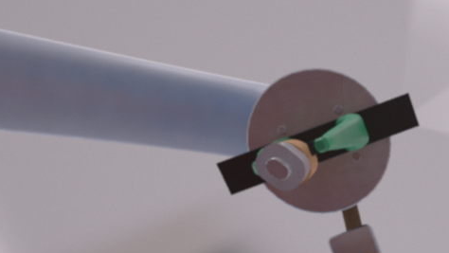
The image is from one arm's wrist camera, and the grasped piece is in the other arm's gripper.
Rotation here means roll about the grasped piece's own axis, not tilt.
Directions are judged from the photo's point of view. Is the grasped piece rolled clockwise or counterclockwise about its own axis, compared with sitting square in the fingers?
counterclockwise

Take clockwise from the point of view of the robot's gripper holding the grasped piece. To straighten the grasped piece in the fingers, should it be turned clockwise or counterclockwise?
counterclockwise

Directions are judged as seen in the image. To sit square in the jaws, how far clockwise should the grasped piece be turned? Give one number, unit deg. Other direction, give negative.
31

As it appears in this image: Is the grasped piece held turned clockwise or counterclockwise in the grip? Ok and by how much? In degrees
counterclockwise, 31°

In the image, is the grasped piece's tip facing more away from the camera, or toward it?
toward
